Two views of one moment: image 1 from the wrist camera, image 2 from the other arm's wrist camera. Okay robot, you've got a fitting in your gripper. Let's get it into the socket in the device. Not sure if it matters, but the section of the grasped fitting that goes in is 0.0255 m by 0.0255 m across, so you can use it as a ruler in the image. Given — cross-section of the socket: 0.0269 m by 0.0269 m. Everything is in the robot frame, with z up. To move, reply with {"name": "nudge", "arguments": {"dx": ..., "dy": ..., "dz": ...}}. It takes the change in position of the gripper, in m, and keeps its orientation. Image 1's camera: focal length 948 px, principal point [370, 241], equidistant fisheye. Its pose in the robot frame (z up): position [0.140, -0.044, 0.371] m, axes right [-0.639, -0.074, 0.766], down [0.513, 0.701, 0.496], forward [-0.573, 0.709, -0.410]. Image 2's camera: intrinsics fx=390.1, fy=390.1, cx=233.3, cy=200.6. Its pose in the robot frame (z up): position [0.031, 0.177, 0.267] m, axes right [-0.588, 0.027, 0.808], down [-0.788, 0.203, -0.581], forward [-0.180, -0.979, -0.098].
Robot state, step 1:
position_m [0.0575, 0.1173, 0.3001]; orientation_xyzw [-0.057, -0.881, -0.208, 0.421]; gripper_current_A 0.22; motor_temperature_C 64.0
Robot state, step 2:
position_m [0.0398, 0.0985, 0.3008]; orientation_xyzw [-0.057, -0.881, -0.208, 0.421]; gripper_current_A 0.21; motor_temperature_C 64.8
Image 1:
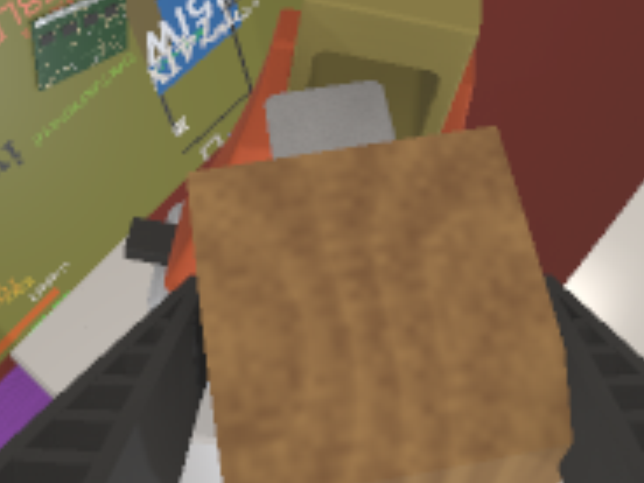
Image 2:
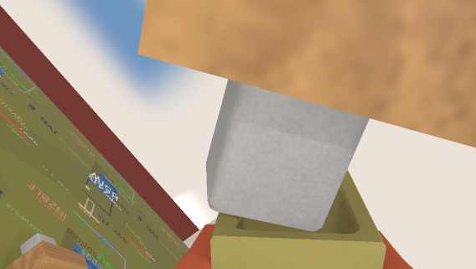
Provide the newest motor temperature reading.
64.8 C
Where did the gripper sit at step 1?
[0.0575, 0.1173, 0.3001]
